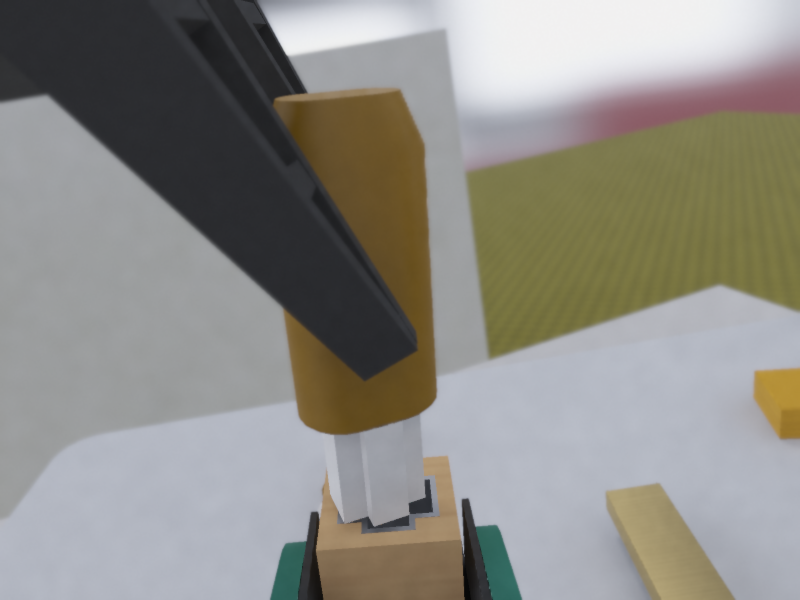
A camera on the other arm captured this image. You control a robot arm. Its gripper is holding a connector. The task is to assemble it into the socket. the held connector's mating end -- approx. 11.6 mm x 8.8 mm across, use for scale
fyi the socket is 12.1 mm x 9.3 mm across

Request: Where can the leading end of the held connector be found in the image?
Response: [377, 497]

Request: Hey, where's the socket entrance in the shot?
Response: [388, 498]

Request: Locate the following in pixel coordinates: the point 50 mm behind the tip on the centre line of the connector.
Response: [341, 127]

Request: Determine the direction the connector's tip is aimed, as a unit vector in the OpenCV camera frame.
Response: [0.07, 0.92, 0.38]

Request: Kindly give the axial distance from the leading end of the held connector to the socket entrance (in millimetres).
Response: 0.6 mm

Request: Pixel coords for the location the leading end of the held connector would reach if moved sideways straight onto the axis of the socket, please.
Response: [387, 495]

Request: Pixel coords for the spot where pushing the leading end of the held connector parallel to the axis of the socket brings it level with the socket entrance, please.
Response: [377, 500]

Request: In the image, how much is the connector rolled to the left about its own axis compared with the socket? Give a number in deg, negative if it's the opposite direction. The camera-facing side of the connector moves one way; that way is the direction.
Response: -21

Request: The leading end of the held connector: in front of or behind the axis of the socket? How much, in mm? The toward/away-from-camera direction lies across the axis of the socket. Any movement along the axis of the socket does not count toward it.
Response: in front, 0.2 mm

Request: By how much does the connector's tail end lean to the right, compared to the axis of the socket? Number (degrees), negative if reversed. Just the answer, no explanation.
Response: 0
